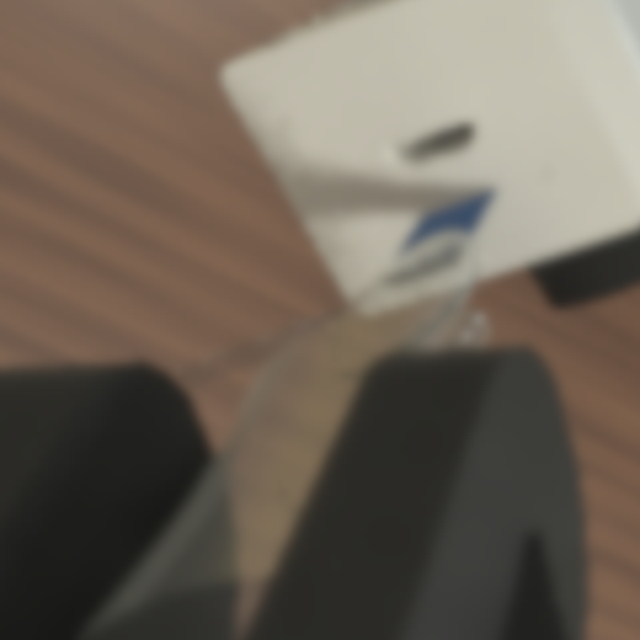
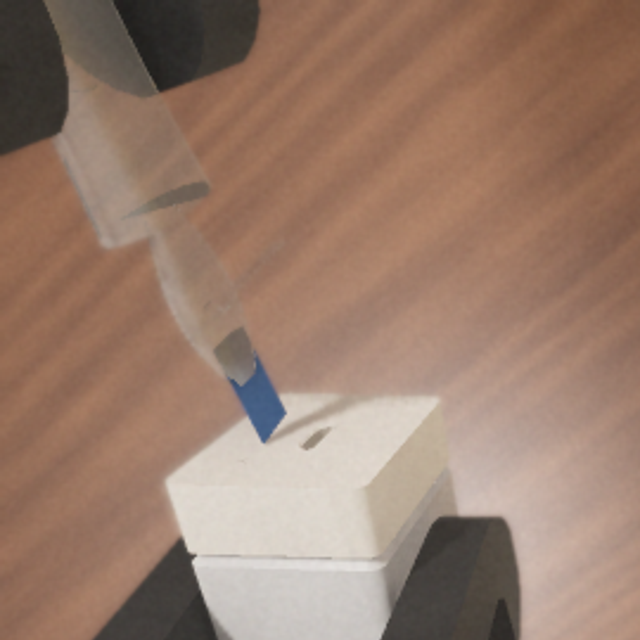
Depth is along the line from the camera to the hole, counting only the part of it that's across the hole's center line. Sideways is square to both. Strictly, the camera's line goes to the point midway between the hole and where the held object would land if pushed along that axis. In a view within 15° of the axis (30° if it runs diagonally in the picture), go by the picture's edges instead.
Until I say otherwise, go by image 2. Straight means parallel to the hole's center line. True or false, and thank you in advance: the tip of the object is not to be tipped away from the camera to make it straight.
True
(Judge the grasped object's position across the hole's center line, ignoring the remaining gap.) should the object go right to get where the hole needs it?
yes
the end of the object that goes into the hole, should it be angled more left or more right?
left
